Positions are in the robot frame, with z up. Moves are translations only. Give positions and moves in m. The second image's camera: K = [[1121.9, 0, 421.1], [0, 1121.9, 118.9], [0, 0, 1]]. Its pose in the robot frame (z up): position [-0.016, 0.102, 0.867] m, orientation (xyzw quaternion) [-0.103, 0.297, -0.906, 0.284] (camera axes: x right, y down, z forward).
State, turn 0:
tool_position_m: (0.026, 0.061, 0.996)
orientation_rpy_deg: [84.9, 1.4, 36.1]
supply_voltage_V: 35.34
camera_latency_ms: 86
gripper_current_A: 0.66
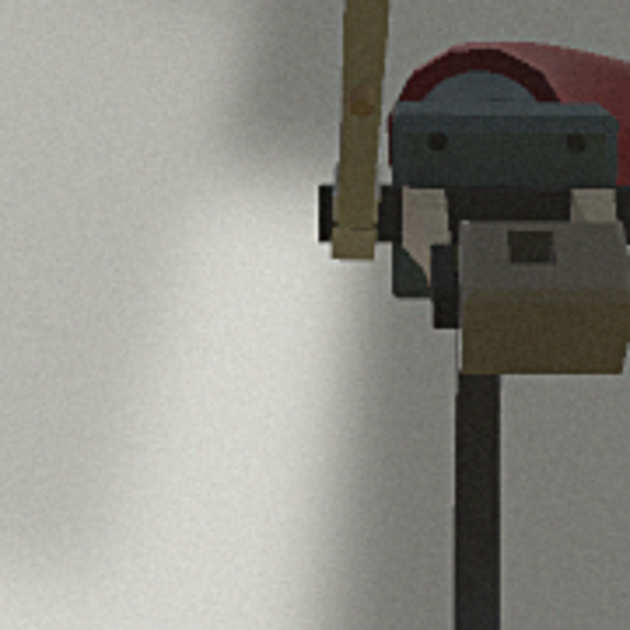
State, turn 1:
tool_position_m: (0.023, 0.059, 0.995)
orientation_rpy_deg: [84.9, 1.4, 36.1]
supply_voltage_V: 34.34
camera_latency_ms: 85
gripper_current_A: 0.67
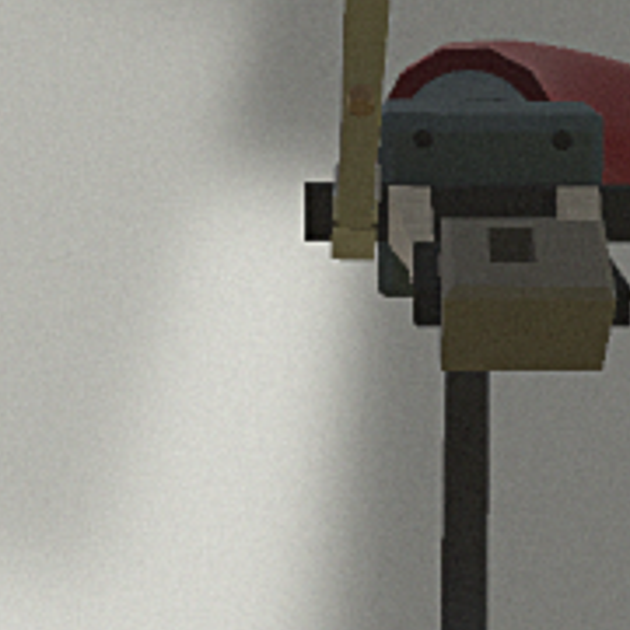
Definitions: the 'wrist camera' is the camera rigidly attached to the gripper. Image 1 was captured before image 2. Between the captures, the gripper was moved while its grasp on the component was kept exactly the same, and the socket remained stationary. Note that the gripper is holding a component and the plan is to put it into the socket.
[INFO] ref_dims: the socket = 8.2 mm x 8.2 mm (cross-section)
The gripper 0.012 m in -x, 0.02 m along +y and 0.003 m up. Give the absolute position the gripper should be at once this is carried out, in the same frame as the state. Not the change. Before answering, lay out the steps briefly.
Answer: Now at (0.023, 0.059, 0.995)
Move by (-0.012, 0.020, 0.003)
x: 0.023 - 0.012 = 0.011
y: 0.059 + 0.020 = 0.079
z: 0.995 + 0.003 = 0.998
So: (0.011, 0.079, 0.998)
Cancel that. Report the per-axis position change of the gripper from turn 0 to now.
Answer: (-0.003, -0.002, -0.001)
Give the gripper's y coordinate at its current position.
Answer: 0.059
